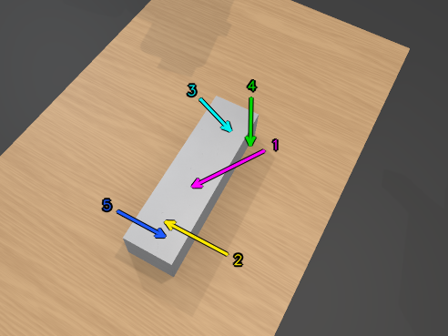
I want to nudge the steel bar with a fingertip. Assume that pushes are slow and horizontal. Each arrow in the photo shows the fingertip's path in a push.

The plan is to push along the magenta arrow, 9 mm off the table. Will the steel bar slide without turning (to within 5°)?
No.
